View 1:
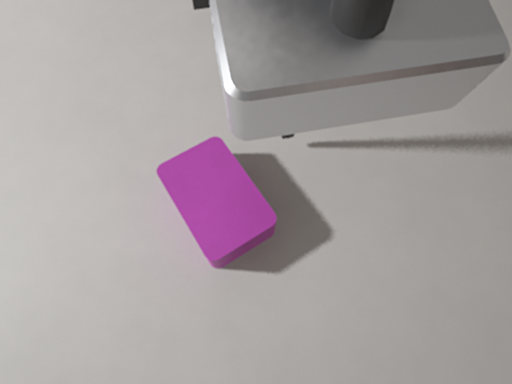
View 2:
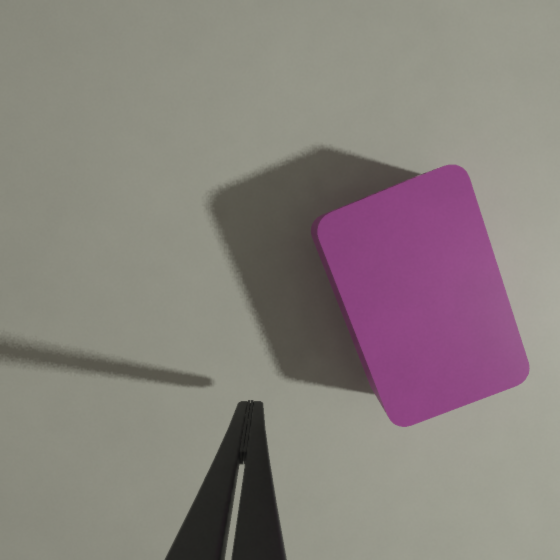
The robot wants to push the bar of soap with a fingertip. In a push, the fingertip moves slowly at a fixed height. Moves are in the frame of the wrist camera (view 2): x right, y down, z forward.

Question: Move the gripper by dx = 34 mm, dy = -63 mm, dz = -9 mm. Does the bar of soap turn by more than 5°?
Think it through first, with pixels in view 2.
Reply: The push goes from [250, 405] to [347, 230].
In view 2, it goes mostly up.
The center of mass is at [413, 296].
The push's line passes left of the center of mass.
Pushing up, left of the center of mass, turns it clockwise.
Answer: Yes.

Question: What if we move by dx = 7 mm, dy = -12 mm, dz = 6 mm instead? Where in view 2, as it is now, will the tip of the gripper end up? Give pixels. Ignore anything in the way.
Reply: [269, 369]

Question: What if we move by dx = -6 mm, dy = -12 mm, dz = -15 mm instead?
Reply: [230, 384]

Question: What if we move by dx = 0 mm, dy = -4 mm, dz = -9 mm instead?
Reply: [248, 402]
